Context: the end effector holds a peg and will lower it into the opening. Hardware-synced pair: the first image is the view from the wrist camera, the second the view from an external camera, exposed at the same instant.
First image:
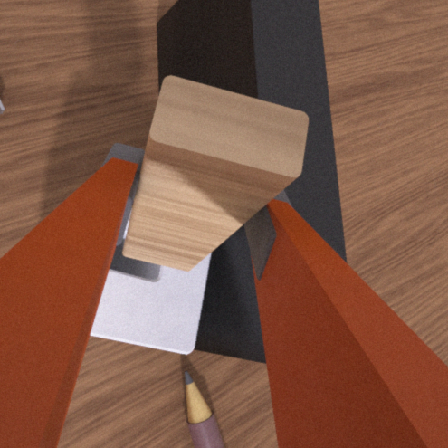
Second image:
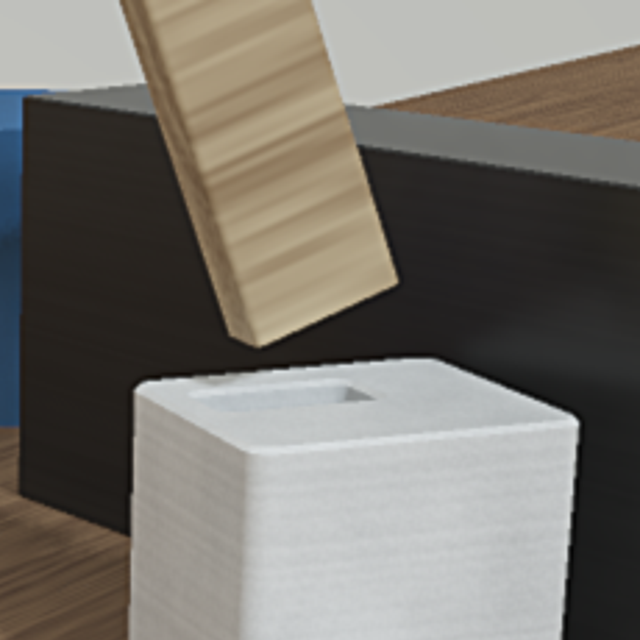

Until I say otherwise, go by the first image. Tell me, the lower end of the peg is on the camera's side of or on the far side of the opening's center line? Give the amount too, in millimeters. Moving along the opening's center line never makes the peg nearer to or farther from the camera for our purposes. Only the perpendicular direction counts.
far side, 7.0 mm
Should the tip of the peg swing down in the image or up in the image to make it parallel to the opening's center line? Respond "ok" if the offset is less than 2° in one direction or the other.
up
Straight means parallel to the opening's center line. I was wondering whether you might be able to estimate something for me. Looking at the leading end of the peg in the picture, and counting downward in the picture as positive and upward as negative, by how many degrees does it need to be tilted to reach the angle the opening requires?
-9°
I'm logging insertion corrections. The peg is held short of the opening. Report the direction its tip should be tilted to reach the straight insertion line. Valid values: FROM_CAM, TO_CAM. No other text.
TO_CAM
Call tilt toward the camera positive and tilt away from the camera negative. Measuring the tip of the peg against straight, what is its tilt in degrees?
-18°
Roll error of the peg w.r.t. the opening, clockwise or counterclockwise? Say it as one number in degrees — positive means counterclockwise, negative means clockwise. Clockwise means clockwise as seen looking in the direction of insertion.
-2
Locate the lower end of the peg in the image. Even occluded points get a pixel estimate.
(160, 247)
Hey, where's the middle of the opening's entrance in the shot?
(130, 253)
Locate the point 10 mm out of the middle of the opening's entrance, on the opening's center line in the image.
(139, 252)
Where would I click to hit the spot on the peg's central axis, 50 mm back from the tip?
(177, 217)
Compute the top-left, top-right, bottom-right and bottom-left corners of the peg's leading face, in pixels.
(129, 222), (197, 239), (190, 272), (121, 255)
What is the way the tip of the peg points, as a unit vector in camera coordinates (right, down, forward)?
[-0.16, 0.32, 0.93]
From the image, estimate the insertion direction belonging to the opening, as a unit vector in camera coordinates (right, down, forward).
[-0.49, 0.20, 0.85]
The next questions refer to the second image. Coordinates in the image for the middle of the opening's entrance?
(285, 394)
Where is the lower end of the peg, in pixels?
(313, 308)
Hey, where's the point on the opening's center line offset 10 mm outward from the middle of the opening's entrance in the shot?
(288, 341)
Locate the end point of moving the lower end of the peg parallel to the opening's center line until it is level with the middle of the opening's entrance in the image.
(309, 388)
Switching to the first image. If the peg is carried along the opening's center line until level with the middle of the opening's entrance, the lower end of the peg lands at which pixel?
(145, 250)
